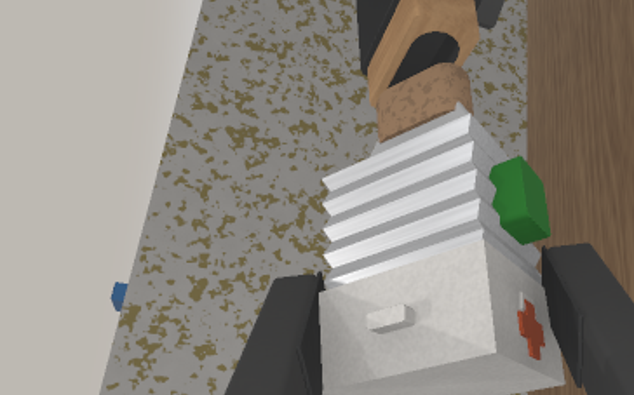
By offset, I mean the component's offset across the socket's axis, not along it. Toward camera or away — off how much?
1.9 mm away from the camera.
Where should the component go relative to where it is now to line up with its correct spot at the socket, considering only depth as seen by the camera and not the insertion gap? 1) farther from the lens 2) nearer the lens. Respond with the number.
2
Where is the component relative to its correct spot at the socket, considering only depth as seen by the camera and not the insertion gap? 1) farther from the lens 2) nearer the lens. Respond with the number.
1
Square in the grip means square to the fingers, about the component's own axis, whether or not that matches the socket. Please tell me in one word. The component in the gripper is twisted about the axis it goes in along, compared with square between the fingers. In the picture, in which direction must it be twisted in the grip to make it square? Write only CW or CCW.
CW
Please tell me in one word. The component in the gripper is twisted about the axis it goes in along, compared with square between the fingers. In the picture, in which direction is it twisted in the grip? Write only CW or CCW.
CCW
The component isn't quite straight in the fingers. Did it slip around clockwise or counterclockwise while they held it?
It slipped around counterclockwise, 28.3 degrees.
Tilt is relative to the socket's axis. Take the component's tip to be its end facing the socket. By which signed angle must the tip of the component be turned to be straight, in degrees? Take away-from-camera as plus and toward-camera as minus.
+2.4°
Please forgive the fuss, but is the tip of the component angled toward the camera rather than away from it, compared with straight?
Yes
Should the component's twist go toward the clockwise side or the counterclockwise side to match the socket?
counterclockwise
